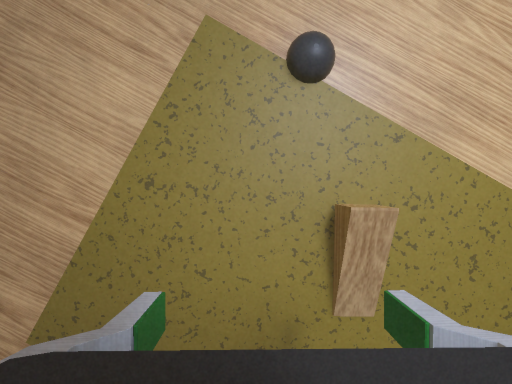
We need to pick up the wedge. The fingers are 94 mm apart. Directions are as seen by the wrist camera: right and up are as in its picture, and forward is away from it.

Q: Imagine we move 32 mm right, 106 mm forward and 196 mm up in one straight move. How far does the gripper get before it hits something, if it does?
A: About 202 mm
